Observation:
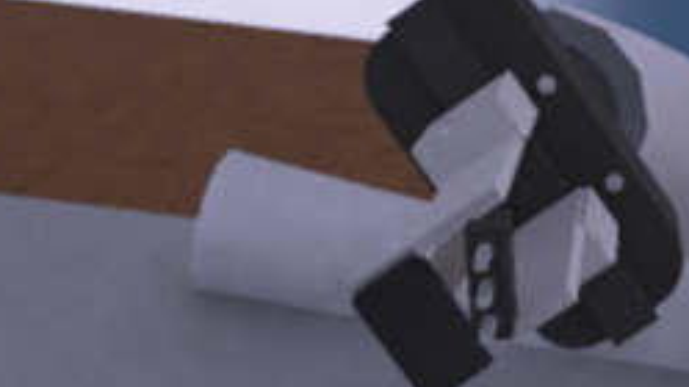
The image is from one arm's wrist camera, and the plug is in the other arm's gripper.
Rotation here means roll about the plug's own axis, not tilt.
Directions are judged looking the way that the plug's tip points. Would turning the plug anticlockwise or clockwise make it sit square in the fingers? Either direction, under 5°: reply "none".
clockwise
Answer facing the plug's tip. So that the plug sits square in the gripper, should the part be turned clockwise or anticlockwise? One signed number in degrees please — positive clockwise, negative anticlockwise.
-32
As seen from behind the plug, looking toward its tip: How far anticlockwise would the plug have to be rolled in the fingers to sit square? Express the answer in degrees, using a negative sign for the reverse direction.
-32
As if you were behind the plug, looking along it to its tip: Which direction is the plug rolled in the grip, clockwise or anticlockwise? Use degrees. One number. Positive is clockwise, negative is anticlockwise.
-32
